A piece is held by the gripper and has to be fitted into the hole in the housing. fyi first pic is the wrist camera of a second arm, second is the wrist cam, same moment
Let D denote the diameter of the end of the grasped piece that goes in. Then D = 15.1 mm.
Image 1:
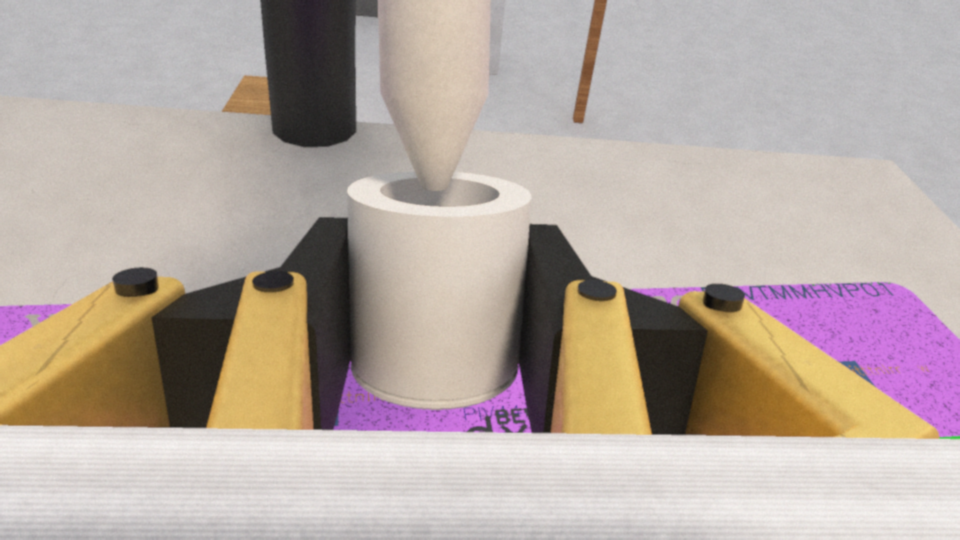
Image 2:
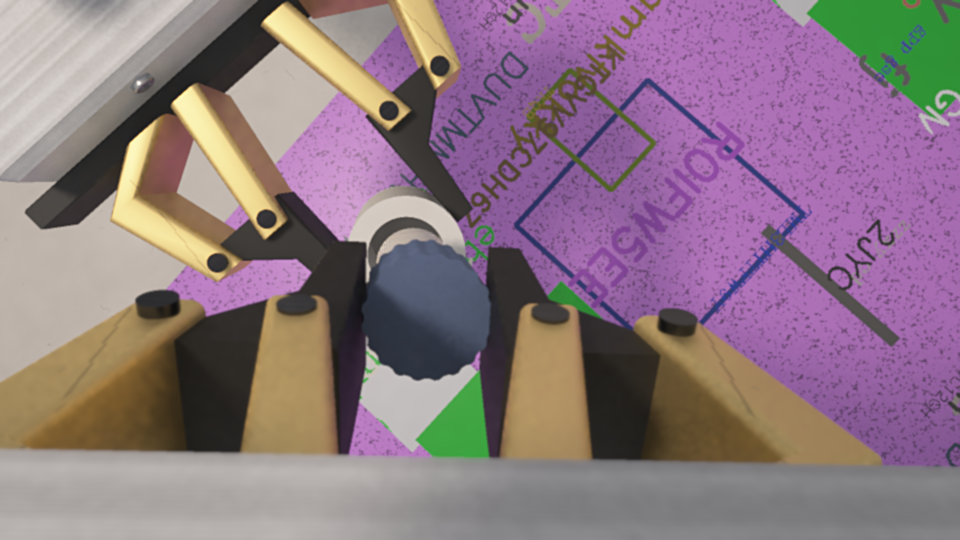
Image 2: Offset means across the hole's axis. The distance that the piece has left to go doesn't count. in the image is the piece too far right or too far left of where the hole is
too far right
